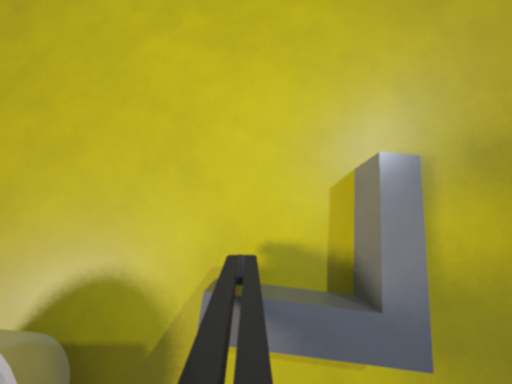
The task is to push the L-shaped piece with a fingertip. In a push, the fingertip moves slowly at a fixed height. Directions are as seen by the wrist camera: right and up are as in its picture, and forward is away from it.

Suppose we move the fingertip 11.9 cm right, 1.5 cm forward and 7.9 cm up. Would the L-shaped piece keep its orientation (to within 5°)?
No.

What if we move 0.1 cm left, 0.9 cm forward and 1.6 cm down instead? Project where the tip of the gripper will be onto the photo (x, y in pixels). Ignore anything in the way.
(241, 278)
